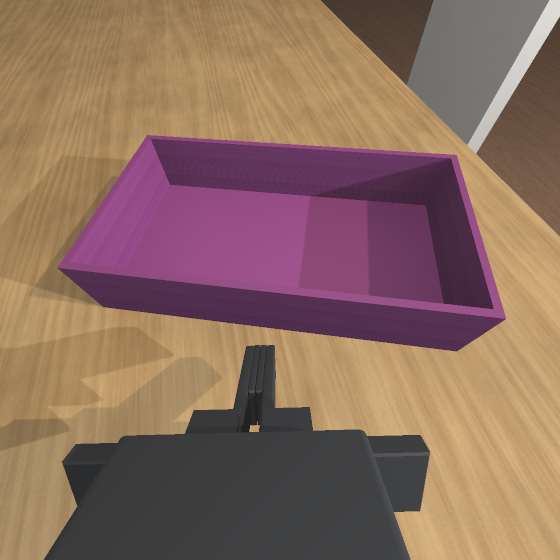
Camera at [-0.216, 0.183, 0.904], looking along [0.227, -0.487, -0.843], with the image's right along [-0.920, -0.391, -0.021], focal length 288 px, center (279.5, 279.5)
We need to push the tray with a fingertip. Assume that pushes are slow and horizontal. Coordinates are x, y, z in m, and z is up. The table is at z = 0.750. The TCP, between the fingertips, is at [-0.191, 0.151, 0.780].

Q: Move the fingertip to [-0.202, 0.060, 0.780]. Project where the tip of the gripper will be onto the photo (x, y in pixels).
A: [344, 223]

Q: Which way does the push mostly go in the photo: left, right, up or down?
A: up

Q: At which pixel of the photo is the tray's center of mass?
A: [282, 237]

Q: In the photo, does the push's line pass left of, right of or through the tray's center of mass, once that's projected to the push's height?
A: Right of it

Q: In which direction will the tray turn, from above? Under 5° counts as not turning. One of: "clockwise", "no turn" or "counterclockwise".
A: counterclockwise

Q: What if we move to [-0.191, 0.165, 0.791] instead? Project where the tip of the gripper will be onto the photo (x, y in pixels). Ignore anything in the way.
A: [244, 381]

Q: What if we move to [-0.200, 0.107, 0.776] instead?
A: [313, 289]

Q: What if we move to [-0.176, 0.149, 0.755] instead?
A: [240, 359]

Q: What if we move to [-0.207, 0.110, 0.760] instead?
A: [322, 312]

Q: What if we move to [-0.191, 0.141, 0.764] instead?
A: [272, 349]
